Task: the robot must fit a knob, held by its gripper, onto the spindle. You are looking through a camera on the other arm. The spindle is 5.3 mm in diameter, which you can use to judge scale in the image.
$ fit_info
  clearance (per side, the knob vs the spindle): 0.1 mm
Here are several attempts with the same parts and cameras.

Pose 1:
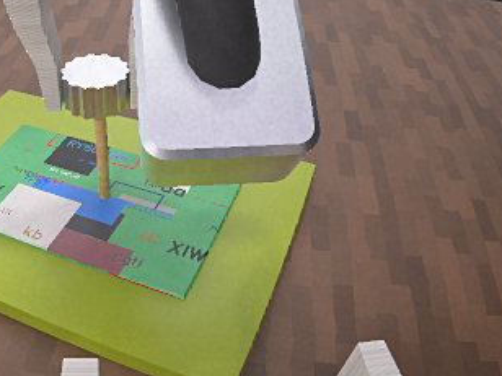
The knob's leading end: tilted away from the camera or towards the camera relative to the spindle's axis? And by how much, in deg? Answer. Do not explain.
0°

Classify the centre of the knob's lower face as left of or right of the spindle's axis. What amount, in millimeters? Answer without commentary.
Left, 0.8 mm

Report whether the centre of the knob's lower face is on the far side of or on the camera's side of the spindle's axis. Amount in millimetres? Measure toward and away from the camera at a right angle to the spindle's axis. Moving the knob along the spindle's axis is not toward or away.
Camera's side, 1.8 mm

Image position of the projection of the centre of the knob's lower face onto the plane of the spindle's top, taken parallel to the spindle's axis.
(98, 119)

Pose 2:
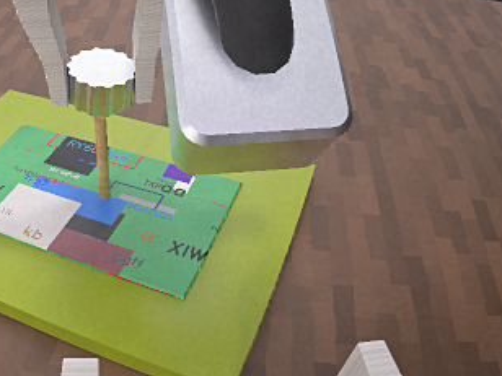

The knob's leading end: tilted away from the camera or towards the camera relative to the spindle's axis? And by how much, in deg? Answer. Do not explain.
Away, 5°

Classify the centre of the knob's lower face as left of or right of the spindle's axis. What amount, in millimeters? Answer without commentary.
Right, 0.9 mm

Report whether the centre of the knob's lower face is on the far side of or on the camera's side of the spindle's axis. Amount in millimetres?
Camera's side, 1.3 mm

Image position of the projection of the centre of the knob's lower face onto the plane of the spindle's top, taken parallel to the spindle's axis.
(102, 118)

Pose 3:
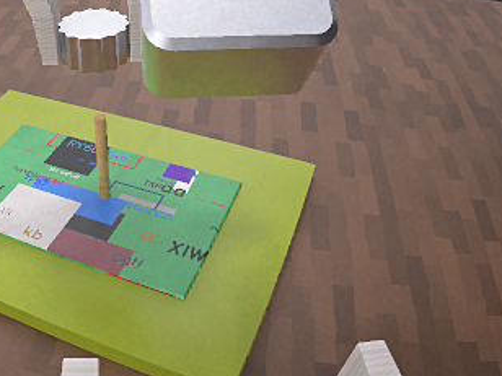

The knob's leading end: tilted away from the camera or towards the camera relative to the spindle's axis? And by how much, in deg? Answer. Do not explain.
0°

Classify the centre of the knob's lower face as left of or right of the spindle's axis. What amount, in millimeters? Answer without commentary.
0.0 mm

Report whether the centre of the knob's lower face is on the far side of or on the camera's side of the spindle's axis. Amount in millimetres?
0.0 mm

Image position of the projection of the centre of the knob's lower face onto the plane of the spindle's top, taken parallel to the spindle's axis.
(99, 117)

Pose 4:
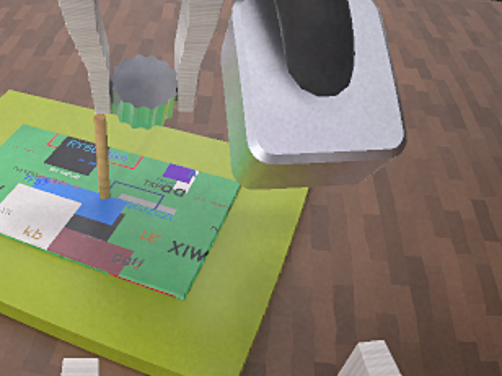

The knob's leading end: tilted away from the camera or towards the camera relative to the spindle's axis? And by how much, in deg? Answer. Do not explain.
Away, 21°

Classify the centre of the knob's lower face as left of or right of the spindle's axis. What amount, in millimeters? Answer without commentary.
Right, 18.3 mm

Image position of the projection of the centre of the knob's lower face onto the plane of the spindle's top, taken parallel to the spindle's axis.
(142, 114)
